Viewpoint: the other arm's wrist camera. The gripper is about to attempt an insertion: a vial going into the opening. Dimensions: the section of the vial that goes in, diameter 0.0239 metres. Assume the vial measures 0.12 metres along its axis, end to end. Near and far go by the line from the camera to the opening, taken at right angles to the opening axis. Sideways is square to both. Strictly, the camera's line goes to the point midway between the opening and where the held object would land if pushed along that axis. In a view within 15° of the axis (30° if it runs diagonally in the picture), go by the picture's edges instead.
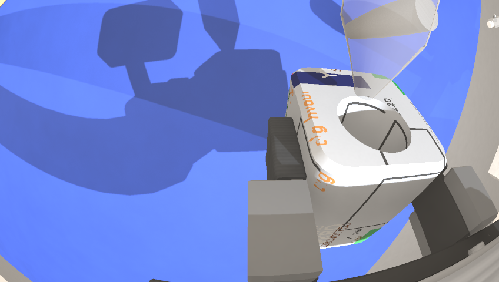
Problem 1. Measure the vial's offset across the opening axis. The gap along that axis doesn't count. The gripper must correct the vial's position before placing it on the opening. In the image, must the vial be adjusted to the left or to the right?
To the right
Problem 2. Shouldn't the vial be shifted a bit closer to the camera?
Yes
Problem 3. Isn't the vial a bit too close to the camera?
No
